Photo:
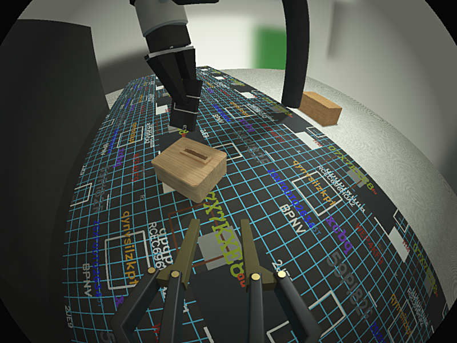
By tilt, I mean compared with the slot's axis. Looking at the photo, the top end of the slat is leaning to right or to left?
right
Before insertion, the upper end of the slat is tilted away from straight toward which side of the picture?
Right
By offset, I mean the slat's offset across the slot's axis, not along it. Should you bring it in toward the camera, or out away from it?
In toward the camera
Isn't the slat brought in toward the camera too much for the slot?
No
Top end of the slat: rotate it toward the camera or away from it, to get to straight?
Toward
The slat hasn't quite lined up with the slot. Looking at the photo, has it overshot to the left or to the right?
It has overshot to the left.
